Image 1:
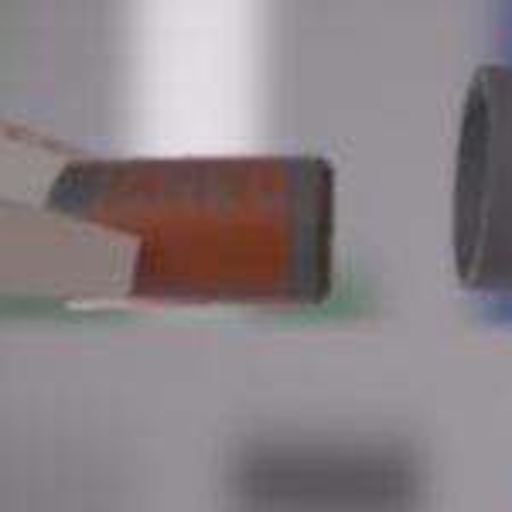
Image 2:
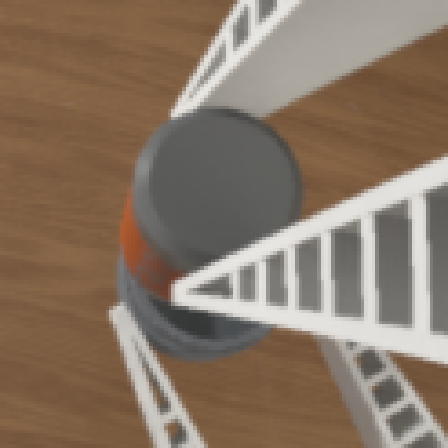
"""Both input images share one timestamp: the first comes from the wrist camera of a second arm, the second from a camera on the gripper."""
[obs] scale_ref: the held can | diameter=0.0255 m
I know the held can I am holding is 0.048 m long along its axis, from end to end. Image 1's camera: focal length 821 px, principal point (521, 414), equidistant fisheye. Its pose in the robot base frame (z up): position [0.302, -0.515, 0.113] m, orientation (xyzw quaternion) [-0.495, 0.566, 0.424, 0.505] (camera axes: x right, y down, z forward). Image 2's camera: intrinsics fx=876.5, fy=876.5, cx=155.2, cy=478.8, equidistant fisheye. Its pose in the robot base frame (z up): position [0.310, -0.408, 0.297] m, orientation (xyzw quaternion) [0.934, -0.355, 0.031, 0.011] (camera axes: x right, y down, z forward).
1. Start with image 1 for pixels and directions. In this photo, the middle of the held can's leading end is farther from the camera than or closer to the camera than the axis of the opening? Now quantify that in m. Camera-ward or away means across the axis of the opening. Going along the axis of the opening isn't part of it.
0.0037 m farther

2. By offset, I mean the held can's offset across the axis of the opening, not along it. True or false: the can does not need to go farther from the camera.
True

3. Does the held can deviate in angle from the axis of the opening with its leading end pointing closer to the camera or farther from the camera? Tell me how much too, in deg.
1 deg closer

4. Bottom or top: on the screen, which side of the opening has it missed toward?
bottom

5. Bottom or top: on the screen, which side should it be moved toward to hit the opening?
top
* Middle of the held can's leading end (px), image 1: (332, 230)
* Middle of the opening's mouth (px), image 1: (469, 177)
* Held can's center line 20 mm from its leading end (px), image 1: (216, 230)
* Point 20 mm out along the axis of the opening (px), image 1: (349, 170)
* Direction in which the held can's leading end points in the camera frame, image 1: [0.98, 0.00, 0.21]
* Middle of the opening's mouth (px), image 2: (216, 264)
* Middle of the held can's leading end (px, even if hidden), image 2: (183, 243)
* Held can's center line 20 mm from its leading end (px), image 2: (196, 223)
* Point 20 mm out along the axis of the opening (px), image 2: (234, 249)
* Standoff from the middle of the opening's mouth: 0.0222 m
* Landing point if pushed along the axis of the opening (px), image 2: (168, 261)
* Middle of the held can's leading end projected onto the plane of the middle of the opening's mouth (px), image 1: (461, 236)
